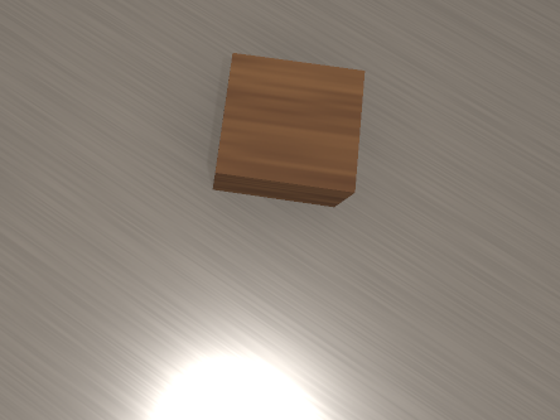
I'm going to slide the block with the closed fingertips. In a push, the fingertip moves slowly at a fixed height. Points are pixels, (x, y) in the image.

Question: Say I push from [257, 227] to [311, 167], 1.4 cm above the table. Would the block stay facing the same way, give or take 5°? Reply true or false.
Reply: false
